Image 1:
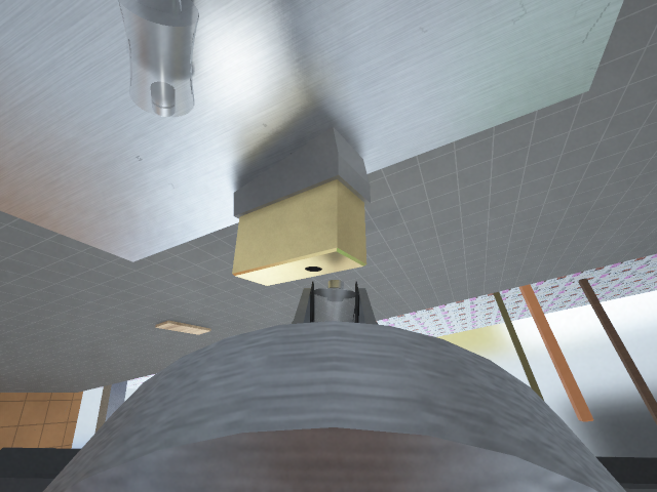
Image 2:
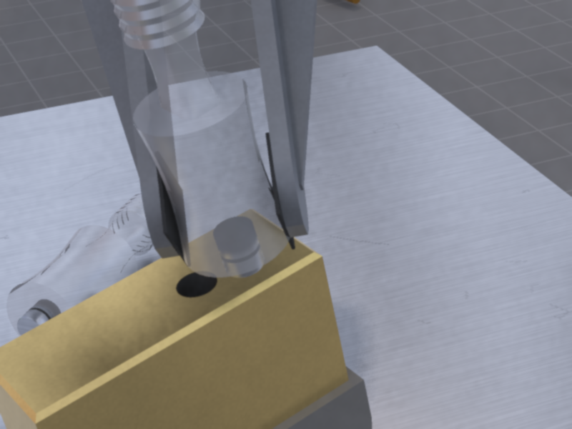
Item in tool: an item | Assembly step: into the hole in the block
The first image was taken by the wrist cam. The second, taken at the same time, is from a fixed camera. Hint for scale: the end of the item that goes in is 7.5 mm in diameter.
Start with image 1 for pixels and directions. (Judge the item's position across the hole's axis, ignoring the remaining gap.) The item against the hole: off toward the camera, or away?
away
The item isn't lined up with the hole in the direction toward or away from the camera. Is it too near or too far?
Too far
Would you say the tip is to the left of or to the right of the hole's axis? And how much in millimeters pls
Right, 10.6 mm
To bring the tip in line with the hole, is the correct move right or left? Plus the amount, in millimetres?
Left, 10.6 mm
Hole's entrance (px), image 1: [313, 269]
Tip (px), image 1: [336, 281]
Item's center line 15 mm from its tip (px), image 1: [333, 314]
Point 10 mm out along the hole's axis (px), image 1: [312, 290]
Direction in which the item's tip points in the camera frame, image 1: [0.08, -0.92, 0.38]
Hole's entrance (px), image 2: [196, 284]
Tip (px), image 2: [245, 265]
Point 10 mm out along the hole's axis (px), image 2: [184, 242]
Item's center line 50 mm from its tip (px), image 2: [165, 29]
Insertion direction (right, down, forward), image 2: [0.18, 0.81, 0.56]
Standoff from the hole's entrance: 5.0 mm
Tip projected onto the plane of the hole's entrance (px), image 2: [250, 286]
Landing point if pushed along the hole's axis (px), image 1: [336, 271]
